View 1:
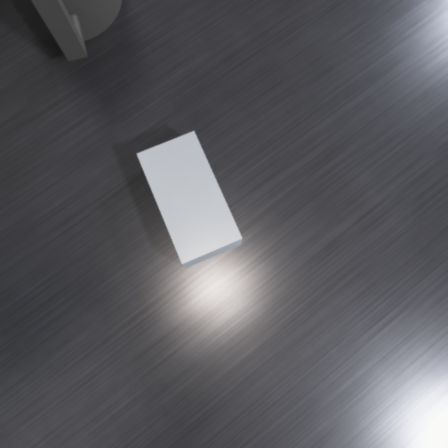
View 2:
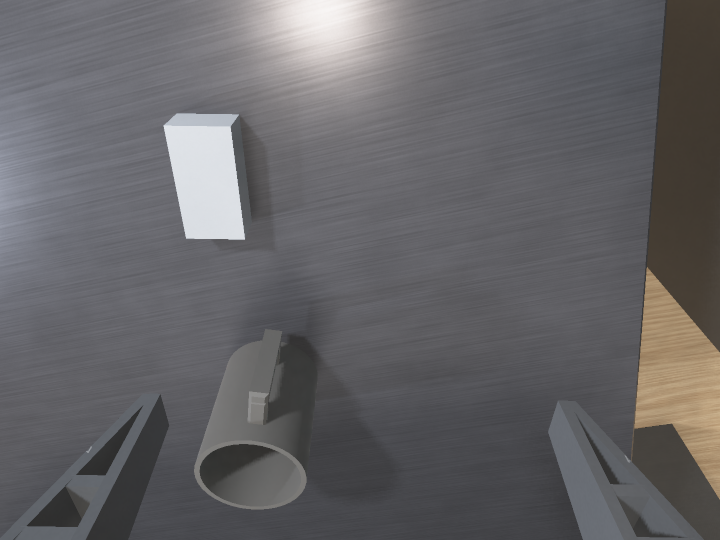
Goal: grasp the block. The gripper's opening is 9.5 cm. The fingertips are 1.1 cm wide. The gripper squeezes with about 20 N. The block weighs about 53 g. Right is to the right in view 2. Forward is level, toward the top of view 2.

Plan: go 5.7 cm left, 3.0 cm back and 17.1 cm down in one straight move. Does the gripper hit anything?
No
